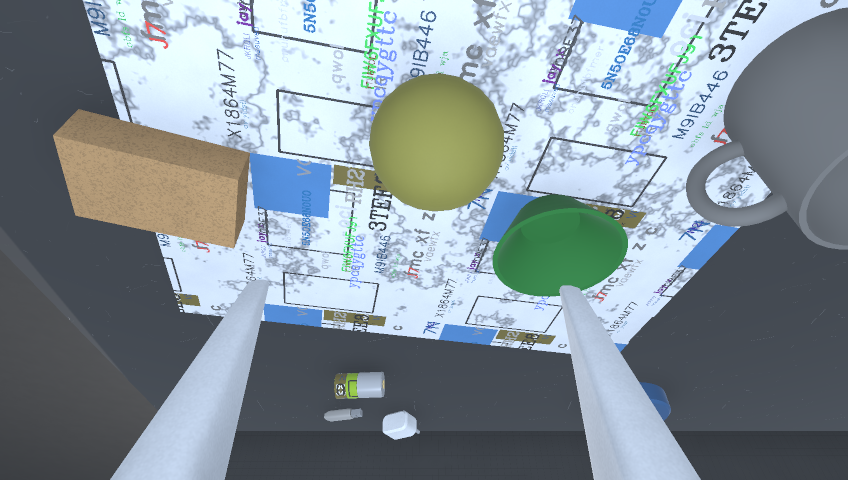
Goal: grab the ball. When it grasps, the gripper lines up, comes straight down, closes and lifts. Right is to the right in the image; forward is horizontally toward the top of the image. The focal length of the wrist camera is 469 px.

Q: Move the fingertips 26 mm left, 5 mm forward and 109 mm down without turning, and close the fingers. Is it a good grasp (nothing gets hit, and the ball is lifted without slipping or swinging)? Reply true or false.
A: false
